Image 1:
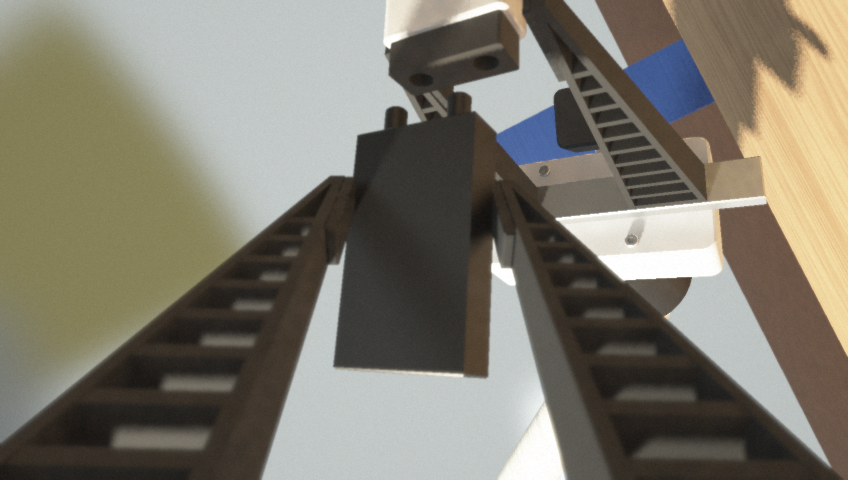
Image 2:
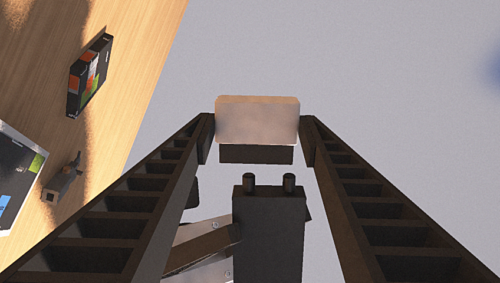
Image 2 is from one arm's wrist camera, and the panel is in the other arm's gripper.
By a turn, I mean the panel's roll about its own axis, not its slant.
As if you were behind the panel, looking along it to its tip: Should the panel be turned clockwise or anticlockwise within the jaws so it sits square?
Clockwise
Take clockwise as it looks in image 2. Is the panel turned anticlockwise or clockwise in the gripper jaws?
Clockwise
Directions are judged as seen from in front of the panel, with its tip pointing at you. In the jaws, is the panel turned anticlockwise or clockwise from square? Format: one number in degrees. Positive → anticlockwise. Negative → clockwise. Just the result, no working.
-31
